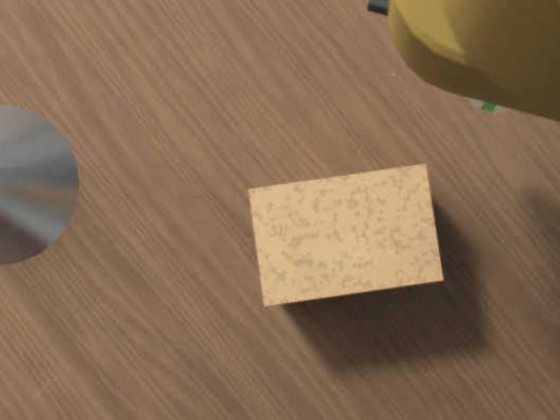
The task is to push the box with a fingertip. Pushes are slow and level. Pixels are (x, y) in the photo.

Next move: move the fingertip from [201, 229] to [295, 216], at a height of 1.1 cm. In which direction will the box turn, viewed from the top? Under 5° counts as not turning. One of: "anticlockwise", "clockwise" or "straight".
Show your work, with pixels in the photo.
In the photo, it goes mostly right.
The center of mass is at [347, 237].
The push's line passes above the center of mass.
Pushing right, above the center of mass, turns it clockwise.
Answer: clockwise
